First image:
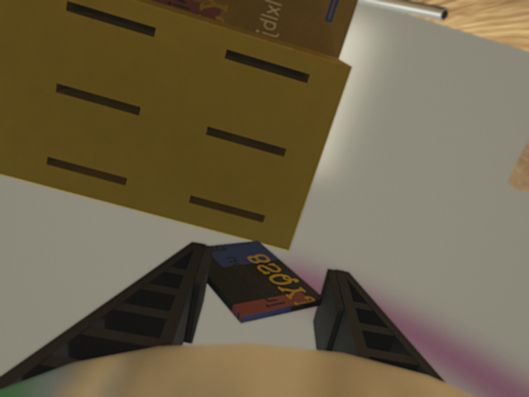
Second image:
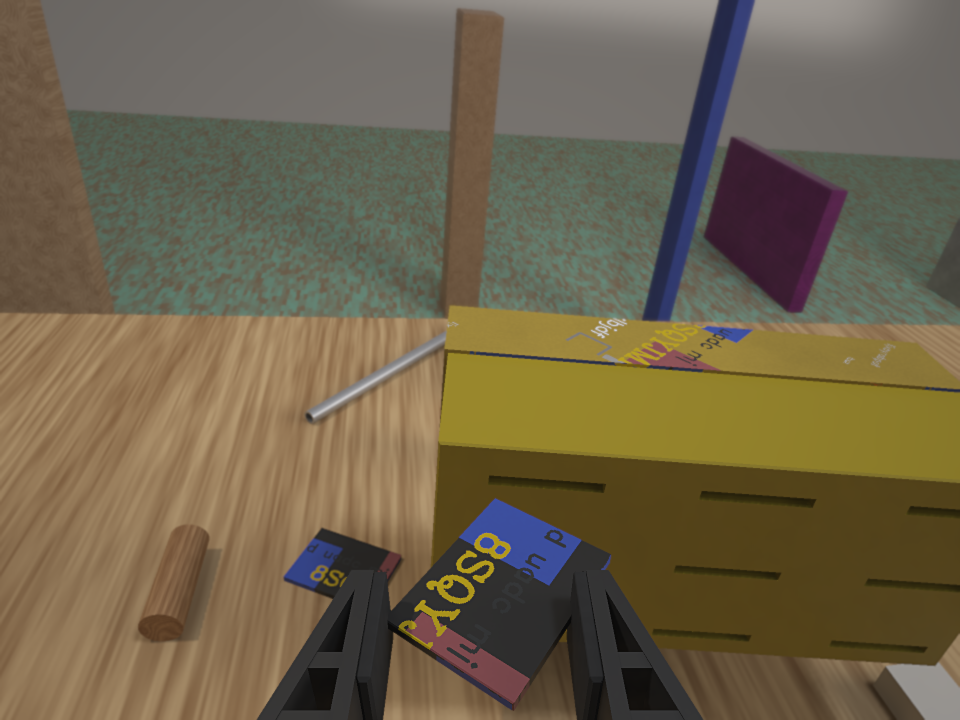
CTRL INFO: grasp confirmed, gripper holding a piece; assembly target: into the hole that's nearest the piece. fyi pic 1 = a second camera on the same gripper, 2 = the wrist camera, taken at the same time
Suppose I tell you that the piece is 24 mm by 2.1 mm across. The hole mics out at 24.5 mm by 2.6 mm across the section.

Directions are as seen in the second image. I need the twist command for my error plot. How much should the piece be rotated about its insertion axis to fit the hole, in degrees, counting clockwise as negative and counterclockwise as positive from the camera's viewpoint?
-5°
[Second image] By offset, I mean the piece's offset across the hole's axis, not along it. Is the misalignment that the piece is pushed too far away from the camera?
No
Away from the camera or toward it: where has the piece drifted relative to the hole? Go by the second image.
Toward it
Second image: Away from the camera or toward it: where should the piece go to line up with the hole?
Away from it
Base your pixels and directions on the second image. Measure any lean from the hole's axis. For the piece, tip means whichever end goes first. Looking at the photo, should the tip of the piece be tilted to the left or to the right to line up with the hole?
To the left.
